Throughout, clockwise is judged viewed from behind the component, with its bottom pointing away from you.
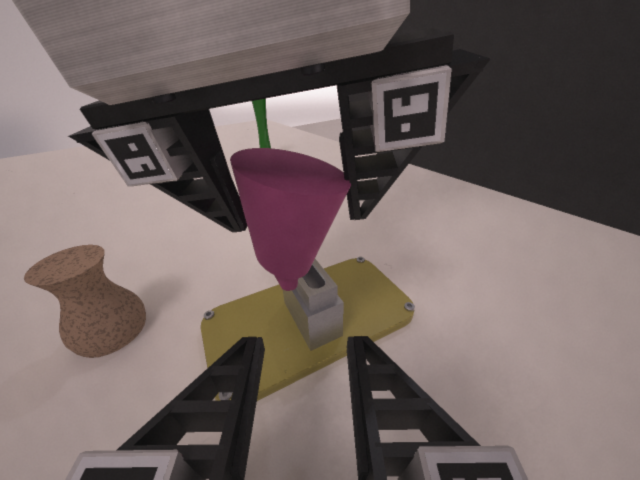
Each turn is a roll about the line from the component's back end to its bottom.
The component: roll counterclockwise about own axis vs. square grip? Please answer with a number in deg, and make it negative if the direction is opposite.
34
